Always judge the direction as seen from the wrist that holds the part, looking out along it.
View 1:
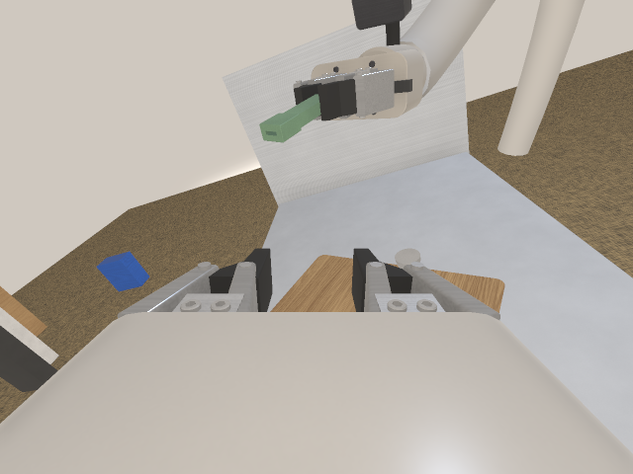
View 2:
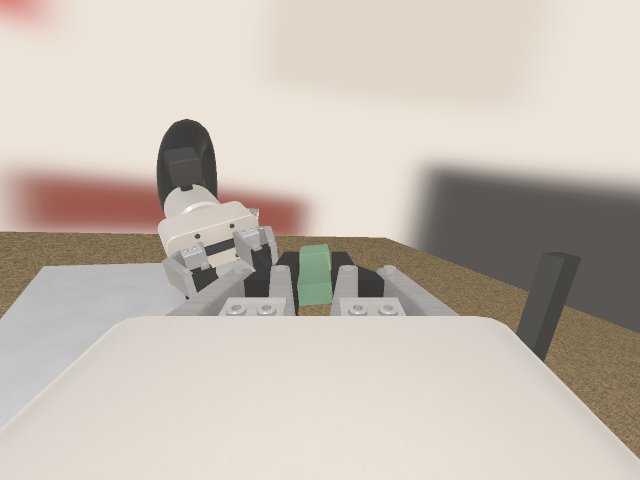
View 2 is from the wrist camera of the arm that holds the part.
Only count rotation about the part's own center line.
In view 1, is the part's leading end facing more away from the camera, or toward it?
toward
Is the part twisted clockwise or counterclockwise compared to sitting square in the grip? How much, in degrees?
5° counterclockwise
